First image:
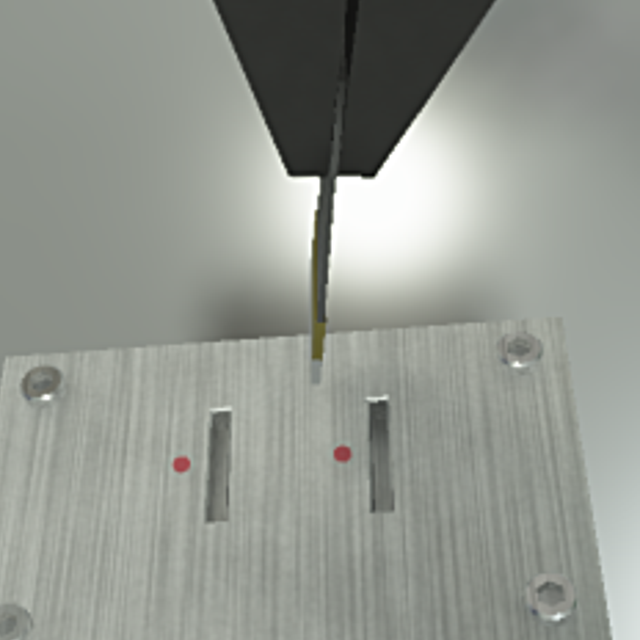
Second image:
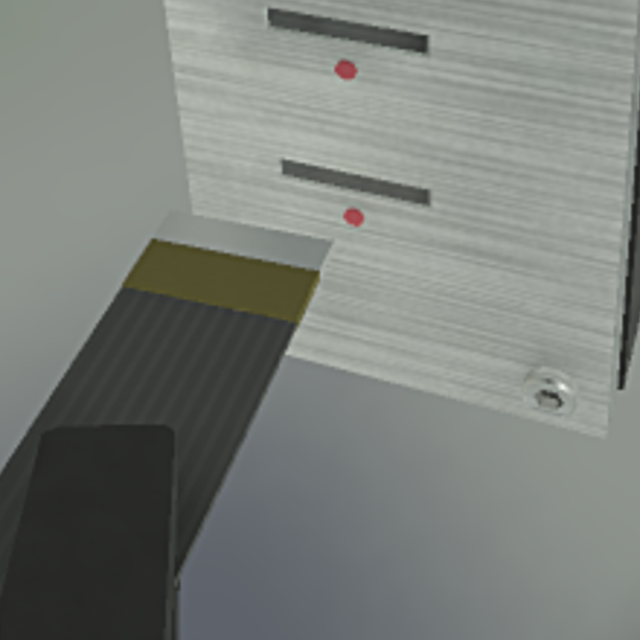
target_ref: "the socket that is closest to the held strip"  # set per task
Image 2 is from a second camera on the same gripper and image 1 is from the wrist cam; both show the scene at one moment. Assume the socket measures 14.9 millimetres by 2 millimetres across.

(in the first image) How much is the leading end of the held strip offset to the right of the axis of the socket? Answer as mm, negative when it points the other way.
-4.8

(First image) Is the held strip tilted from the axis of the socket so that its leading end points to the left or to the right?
Left

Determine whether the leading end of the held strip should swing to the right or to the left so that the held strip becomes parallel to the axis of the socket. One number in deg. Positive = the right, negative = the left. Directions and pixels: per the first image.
9

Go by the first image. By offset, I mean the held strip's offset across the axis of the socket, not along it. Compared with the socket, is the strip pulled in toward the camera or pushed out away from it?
Pushed out

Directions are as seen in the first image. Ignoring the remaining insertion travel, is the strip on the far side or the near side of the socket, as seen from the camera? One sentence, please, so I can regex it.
It is on the far side.

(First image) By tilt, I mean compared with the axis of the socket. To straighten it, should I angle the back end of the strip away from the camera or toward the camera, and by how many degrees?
Away from the camera, 4 degrees

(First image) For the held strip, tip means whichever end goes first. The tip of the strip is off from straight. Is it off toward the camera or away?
away
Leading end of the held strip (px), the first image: (314, 327)
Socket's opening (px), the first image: (379, 452)
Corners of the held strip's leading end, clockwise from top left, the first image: (309, 273), (319, 274), (320, 384), (310, 384)
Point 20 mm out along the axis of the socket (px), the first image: (365, 337)
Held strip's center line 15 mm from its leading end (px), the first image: (323, 229)
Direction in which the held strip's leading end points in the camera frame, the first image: [-0.04, 0.60, 0.80]
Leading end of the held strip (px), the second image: (250, 230)
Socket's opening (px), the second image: (344, 32)
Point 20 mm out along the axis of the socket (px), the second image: (262, 180)
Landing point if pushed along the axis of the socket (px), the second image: (335, 74)
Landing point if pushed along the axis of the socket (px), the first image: (334, 447)
